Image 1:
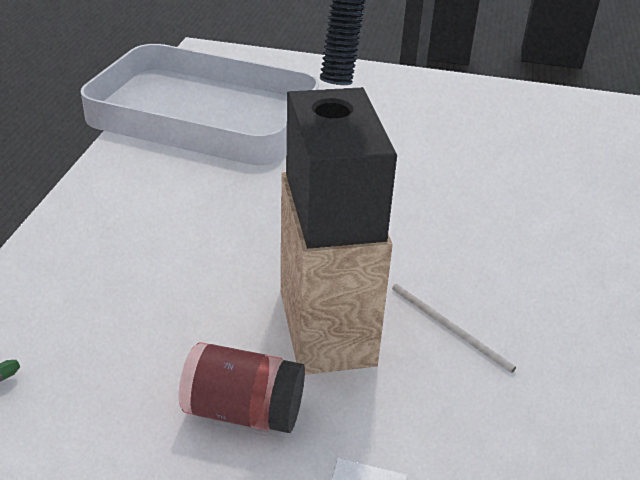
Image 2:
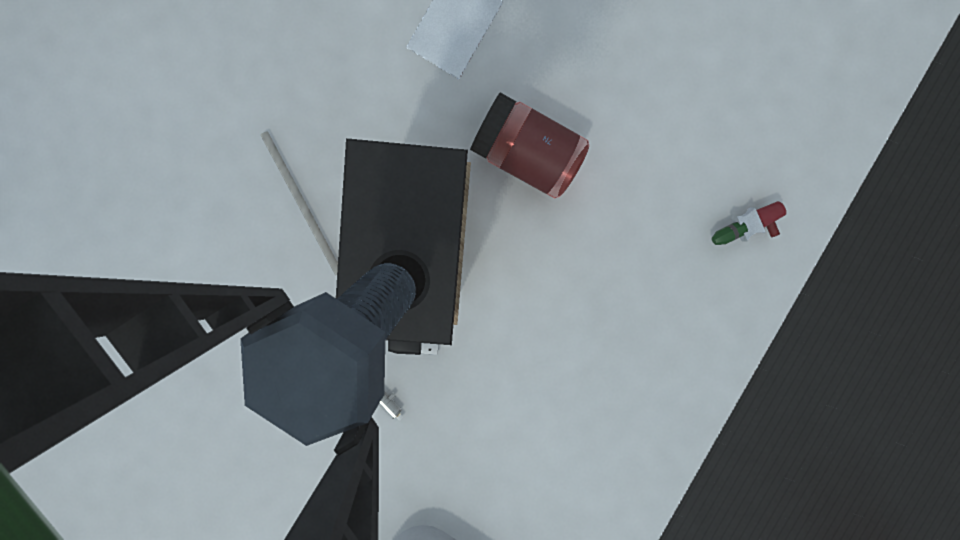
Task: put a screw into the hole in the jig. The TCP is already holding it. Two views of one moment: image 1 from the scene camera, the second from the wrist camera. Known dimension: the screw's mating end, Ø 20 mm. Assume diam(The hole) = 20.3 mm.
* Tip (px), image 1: (335, 81)
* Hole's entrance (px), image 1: (332, 108)
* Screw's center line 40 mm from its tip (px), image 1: (347, 9)
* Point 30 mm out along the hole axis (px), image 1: (335, 60)
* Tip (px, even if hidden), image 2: (390, 288)
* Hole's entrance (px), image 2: (399, 280)
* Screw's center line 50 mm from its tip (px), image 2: (337, 345)
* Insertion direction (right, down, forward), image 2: [-0.04, -0.08, 1.00]
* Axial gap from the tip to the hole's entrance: 16.4 mm
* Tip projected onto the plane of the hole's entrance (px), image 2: (395, 283)
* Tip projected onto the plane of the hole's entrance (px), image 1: (334, 106)
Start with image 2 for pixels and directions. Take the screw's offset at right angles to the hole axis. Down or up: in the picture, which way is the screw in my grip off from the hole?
down
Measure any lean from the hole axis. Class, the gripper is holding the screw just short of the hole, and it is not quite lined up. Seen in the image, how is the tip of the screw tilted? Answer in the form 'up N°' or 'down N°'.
up 12°
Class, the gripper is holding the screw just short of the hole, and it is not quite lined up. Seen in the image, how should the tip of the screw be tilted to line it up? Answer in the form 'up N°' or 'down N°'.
down 12°
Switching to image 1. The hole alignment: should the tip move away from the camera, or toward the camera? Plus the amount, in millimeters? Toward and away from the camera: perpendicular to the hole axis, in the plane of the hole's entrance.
Toward, 1.6 mm
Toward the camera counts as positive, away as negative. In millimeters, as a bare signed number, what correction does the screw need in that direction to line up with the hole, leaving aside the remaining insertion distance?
1.6
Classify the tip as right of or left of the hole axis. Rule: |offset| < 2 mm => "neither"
neither
